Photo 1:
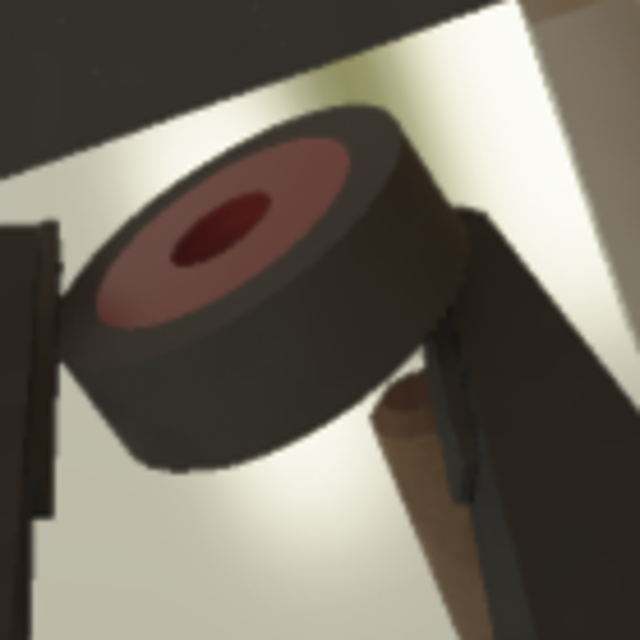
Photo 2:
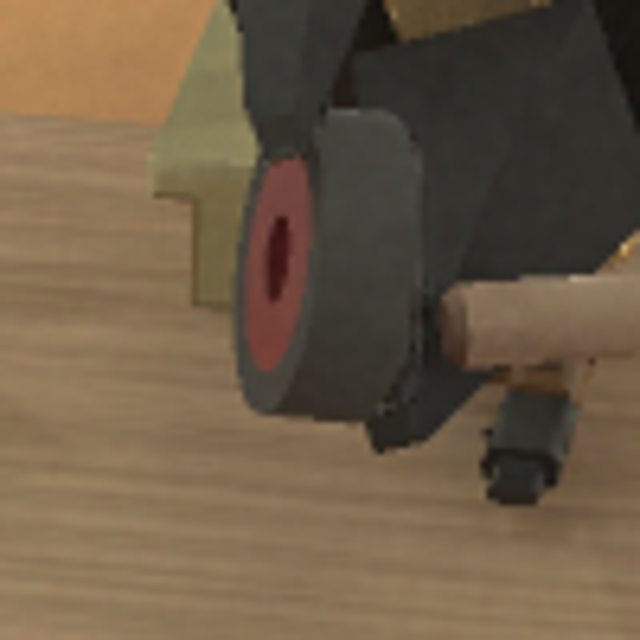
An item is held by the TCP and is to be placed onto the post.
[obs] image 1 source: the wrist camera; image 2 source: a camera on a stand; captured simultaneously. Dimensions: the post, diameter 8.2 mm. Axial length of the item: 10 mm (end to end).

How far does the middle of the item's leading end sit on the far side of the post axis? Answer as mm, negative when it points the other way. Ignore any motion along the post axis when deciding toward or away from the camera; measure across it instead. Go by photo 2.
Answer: -4
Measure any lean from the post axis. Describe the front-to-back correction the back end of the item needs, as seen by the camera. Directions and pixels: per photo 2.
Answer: Leaning away from the camera
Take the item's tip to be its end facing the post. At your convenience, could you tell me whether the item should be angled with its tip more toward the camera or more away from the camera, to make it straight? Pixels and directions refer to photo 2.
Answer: Toward
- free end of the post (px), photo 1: (415, 389)
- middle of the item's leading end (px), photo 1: (294, 335)
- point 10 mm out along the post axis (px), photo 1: (370, 277)
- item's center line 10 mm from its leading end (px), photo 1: (222, 232)
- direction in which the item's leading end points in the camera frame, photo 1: [0.55, 0.80, 0.26]
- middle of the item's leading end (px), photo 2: (380, 270)
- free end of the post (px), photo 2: (445, 327)
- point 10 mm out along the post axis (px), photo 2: (344, 334)
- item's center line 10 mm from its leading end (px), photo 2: (280, 259)
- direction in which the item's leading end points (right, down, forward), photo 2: [0.95, 0.11, 0.29]
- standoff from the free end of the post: 7 mm
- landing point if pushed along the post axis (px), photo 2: (449, 265)
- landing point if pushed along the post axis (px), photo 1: (325, 410)
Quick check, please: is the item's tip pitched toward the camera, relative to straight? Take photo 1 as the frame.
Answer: Yes
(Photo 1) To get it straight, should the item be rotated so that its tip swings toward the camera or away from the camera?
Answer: Away from the camera
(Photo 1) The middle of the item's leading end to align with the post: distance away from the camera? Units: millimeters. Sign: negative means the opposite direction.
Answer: -2
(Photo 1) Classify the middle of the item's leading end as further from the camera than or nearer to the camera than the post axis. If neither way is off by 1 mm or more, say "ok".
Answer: further
